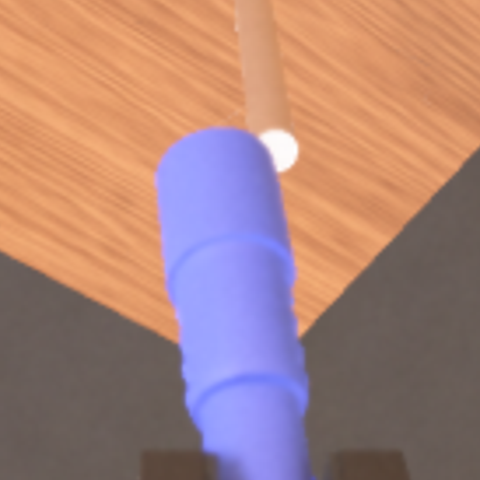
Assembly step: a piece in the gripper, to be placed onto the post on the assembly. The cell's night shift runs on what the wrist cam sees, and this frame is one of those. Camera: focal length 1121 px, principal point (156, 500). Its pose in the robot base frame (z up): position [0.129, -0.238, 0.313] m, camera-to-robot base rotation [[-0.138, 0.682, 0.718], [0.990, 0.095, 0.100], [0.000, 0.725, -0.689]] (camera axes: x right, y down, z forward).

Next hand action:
Tilt the piece's rear end 2° to the left and 12° toward the viewer, pivoting on its leading end. Move the piece 8.1 mm to the right and 4.2 mm away from the viewer. Then push it straight on.

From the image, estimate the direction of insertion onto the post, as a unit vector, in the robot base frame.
[0.00, 0.00, -1.00]

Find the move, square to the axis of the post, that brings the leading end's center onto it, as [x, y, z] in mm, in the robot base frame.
[1.7, 8.9, 0.0]

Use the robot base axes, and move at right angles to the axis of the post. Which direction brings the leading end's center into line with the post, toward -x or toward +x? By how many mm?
+x, 1.7 mm

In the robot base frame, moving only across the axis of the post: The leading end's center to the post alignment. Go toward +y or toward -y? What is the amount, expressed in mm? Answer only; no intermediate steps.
+y, 8.9 mm

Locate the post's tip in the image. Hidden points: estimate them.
(274, 152)

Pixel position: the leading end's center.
(215, 175)

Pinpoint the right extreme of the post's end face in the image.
(297, 148)

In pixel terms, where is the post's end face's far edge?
(276, 172)

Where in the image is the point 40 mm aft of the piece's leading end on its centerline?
(251, 422)

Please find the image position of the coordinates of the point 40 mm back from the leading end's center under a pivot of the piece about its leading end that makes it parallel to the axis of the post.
(229, 374)

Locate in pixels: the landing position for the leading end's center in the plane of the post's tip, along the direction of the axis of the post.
(213, 132)
